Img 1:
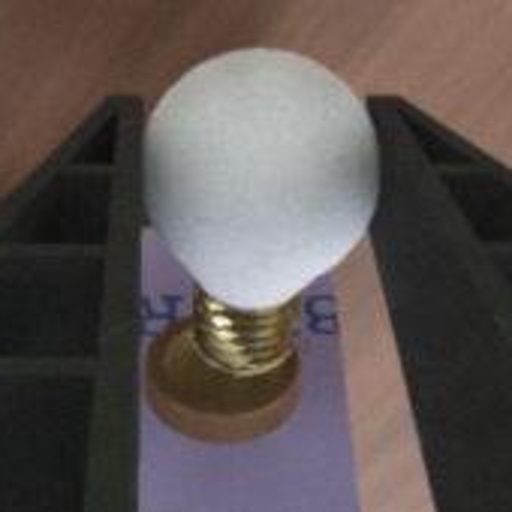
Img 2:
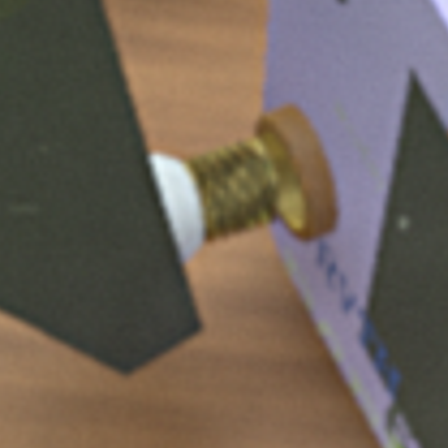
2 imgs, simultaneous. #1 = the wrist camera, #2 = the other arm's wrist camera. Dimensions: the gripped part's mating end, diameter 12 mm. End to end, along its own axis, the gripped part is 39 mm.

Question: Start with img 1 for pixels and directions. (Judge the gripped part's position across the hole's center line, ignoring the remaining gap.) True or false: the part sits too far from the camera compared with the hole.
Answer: True

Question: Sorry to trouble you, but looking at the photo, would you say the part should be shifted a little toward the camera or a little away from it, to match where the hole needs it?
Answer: toward

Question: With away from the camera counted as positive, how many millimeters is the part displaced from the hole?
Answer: 2.1 mm

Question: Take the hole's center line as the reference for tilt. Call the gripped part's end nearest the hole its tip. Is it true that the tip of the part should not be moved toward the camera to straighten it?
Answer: No

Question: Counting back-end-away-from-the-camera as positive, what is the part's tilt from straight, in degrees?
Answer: -6.3 degrees

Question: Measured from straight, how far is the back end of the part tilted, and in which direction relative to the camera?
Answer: 6.3°, toward the camera

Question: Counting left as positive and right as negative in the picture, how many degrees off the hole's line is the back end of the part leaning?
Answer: -2.1°

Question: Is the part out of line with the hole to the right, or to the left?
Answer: right

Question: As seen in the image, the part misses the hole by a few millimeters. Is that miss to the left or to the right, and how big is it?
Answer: To the right, 2.0 mm
